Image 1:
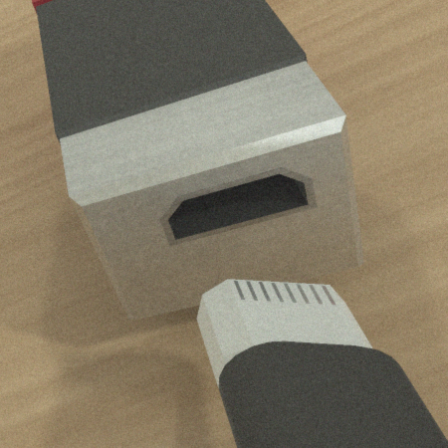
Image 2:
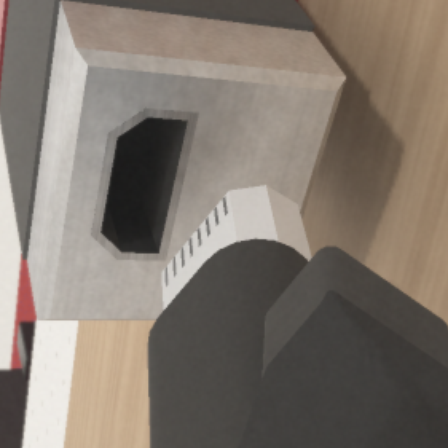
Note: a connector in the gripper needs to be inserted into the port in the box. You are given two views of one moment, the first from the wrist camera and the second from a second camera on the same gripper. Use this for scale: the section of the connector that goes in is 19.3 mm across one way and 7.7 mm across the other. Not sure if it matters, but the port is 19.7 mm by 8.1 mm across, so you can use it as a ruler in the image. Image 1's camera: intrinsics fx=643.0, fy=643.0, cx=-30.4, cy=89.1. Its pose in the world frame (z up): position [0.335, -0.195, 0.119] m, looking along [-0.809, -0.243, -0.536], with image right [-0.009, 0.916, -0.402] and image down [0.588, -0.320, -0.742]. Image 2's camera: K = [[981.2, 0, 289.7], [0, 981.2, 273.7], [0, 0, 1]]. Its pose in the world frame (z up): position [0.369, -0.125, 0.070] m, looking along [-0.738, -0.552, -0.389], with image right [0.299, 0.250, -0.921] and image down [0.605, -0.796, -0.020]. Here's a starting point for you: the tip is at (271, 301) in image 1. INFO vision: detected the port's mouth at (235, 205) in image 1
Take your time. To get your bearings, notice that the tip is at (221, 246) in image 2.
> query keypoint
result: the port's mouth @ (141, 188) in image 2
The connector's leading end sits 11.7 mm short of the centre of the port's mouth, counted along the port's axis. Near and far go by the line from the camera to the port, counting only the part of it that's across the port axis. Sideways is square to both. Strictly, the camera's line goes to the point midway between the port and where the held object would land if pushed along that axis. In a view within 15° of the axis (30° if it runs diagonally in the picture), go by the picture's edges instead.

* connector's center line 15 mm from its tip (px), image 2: (232, 326)
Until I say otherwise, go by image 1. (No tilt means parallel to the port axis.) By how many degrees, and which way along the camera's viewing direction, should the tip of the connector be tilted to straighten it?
10° toward the camera
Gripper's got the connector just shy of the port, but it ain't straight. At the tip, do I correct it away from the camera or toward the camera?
Toward
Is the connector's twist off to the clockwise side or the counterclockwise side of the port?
clockwise
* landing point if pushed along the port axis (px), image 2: (198, 191)
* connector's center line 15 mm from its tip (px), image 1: (315, 395)
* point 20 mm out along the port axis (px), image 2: (175, 288)
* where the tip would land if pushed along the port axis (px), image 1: (243, 236)
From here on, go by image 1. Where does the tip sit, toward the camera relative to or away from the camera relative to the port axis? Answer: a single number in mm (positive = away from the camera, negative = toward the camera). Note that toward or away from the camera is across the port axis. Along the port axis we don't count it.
7.3
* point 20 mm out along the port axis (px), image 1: (288, 325)
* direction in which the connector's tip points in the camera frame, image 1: [0.07, -0.45, 0.89]
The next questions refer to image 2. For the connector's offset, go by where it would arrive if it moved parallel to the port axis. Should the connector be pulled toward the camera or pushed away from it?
pulled
